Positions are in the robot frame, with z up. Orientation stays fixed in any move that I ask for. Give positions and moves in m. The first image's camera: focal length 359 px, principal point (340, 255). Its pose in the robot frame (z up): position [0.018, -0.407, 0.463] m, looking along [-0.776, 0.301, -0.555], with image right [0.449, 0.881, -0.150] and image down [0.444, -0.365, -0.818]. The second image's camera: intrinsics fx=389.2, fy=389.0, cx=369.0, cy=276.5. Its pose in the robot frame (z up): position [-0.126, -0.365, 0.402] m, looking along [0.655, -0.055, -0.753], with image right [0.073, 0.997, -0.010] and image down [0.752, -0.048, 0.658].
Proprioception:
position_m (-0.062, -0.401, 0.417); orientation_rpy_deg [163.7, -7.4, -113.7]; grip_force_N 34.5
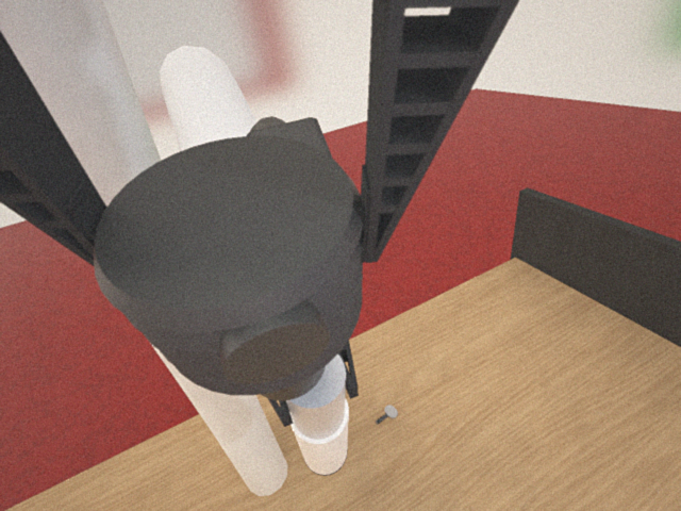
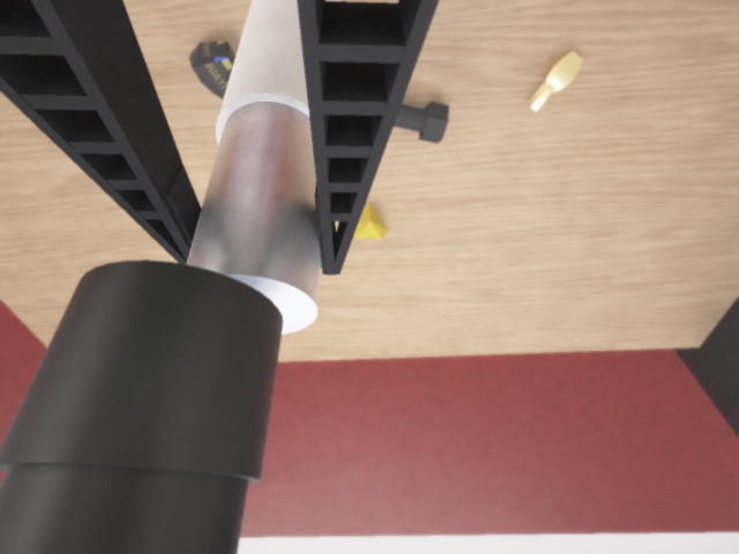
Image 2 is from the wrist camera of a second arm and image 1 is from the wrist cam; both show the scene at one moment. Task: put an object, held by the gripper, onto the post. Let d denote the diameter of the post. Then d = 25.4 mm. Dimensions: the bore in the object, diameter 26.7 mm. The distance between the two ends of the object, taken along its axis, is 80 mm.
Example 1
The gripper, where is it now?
(-0.062, -0.401, 0.417)

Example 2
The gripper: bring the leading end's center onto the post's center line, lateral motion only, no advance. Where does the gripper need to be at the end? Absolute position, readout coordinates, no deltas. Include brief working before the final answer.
Now at (-0.062, -0.401, 0.417)
Move by (0.008, 0.007, -0.003)
x: -0.062 + 0.008 = -0.054
y: -0.401 + 0.007 = -0.394
z: 0.417 - 0.003 = 0.414
Final answer: (-0.054, -0.394, 0.414)
